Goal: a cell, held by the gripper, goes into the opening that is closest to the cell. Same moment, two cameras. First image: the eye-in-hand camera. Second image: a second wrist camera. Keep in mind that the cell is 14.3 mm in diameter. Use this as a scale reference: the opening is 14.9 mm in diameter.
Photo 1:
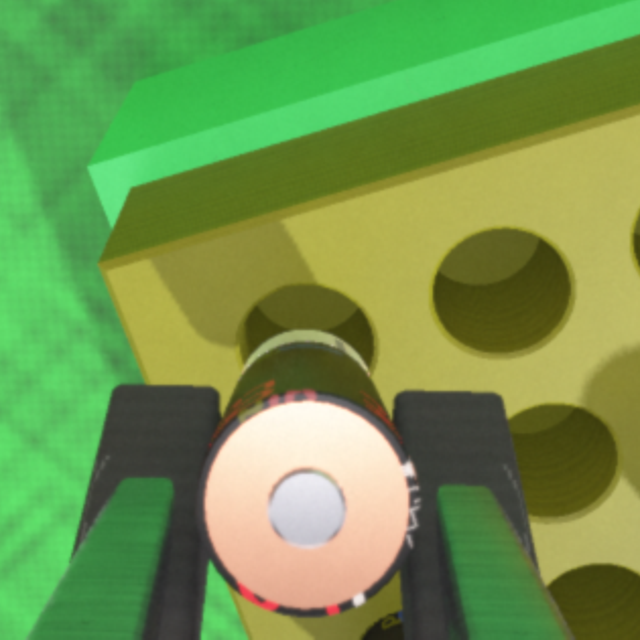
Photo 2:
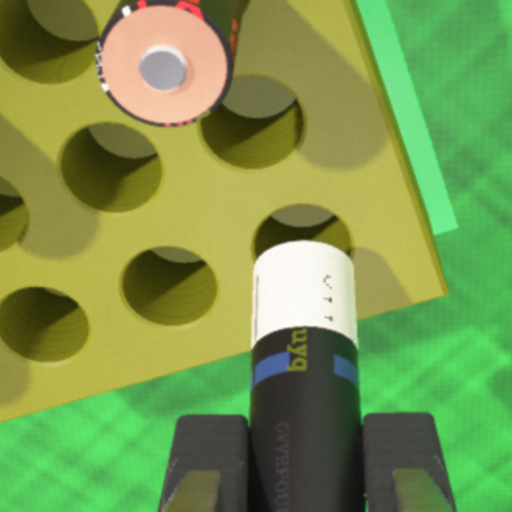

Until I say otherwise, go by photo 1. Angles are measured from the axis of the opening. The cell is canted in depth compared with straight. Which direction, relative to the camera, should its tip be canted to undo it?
Toward the camera

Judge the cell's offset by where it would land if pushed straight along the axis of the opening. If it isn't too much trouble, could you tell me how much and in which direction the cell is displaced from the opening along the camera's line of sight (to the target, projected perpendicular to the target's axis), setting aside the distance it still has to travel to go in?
1.7 mm away from the camera

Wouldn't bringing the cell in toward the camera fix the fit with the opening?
Yes
